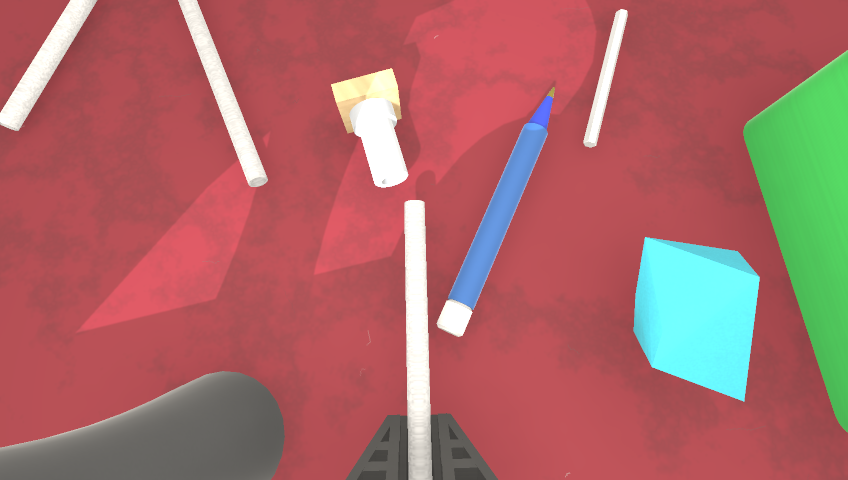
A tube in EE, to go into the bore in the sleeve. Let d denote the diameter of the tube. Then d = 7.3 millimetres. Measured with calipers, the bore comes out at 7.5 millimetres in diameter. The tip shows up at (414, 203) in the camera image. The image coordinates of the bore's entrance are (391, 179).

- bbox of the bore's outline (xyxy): [381, 175, 401, 184]
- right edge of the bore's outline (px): (401, 176)
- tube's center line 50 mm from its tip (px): (417, 346)
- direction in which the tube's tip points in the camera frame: [-0.03, -0.96, 0.26]
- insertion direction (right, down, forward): [-0.29, -0.92, 0.25]
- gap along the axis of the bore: 11 mm
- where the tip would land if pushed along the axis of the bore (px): (406, 176)
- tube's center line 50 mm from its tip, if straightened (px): (456, 340)

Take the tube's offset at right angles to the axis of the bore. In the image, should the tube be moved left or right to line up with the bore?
Left

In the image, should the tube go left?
Yes

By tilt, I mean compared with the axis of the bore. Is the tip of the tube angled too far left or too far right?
Too far right
